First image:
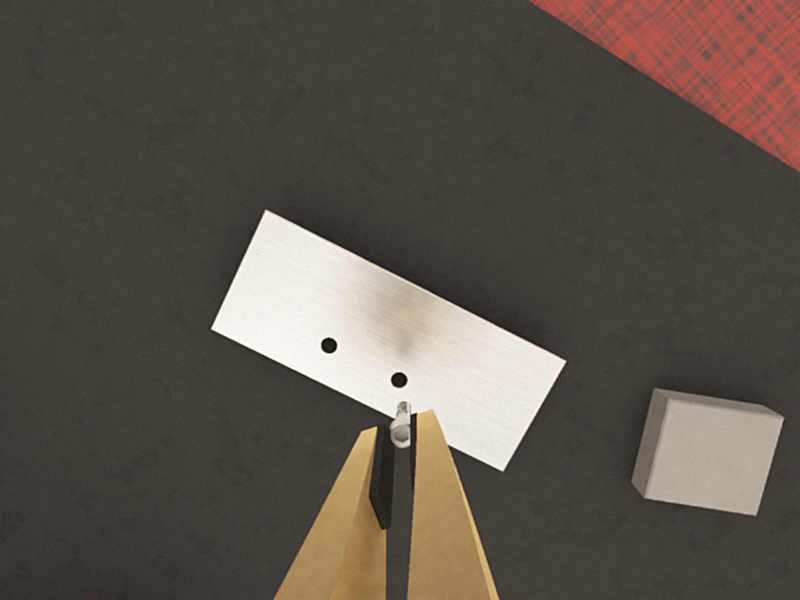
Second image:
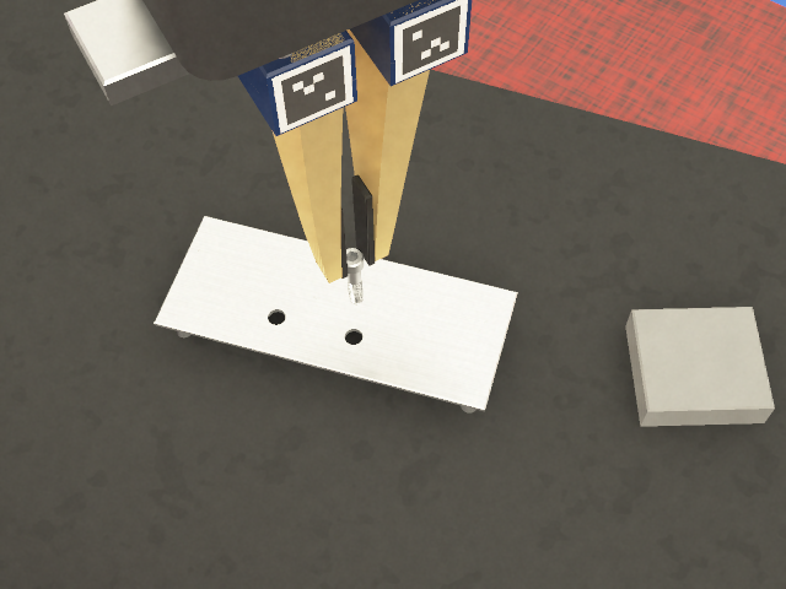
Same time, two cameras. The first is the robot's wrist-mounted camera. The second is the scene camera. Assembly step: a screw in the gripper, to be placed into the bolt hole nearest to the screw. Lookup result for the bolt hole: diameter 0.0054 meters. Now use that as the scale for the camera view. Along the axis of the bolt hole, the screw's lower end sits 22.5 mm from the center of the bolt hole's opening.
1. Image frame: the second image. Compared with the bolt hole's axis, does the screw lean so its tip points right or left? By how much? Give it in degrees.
1 degree right
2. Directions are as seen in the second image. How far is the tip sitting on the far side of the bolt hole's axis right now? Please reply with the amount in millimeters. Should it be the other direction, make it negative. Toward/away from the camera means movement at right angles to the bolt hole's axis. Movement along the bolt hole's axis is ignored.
-0.4
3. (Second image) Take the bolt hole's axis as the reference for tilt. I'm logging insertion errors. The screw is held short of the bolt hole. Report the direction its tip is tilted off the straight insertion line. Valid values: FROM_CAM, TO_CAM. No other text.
TO_CAM
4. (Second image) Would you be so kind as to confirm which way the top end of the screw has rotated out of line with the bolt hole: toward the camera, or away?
Away
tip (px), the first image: (404, 407)
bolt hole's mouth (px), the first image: (399, 380)
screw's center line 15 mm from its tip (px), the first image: (402, 427)
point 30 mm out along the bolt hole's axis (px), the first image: (396, 415)
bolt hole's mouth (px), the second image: (353, 336)
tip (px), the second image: (356, 299)
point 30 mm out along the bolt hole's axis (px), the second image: (348, 284)
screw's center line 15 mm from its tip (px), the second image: (353, 268)
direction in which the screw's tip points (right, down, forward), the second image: [0.02, 0.53, 0.85]
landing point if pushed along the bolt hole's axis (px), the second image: (360, 337)
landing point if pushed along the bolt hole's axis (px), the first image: (404, 382)
